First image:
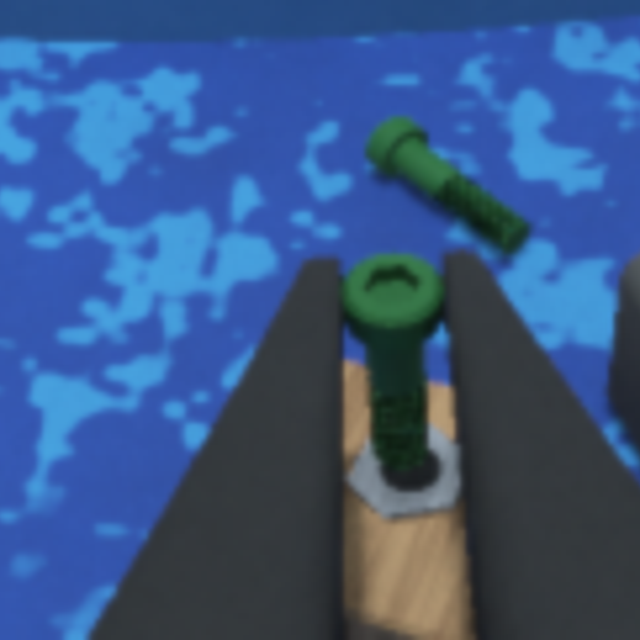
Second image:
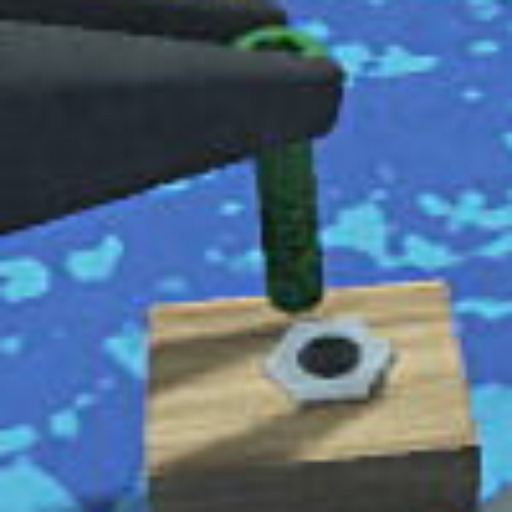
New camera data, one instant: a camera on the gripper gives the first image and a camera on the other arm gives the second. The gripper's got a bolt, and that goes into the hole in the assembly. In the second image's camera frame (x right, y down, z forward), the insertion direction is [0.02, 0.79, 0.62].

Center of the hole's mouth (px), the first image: [410, 468]
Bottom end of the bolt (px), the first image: [400, 449]
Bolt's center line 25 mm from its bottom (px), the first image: [393, 310]
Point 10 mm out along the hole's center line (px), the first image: [408, 420]
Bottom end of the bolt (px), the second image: [296, 296]
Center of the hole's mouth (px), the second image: [329, 356]
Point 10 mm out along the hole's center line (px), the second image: [324, 282]
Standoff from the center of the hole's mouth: 9 mm
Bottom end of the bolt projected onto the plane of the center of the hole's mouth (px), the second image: [301, 359]
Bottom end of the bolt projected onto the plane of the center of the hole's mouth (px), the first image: [402, 489]

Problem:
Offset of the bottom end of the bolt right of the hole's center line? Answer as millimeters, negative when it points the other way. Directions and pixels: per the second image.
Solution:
-3

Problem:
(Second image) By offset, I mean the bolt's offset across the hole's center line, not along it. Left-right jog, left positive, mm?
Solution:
-3 mm

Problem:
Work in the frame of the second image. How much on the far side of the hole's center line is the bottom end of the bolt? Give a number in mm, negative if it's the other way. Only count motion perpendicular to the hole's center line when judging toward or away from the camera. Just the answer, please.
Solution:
0

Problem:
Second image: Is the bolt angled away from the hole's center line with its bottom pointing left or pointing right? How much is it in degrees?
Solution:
0 degrees
